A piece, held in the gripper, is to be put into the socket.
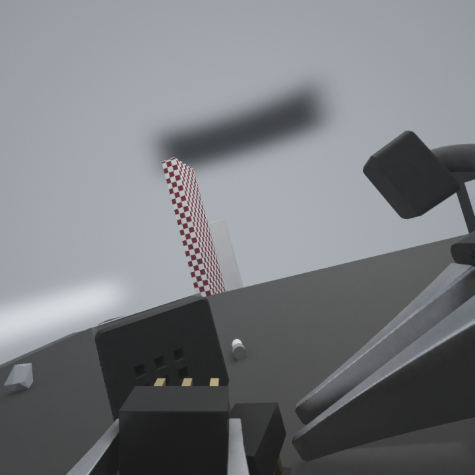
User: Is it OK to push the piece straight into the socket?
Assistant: Not yet. Tilt the piece's back end 24° right and 10° up in the image, pivoting on its leading end. Twist it 14° counterclockwise, as seen from its back end. Shift the piece 1 mm left and 3 mm down in the image. Then slide it straight in.
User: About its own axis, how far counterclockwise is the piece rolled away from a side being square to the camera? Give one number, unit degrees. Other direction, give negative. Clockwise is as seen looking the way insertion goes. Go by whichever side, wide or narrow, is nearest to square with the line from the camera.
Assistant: 16
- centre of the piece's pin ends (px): (188, 395)
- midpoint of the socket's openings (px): (162, 372)
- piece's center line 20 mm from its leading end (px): (179, 424)
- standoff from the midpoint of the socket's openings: 52 mm
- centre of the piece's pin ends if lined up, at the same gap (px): (185, 402)
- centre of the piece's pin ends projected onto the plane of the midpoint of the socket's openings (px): (164, 366)
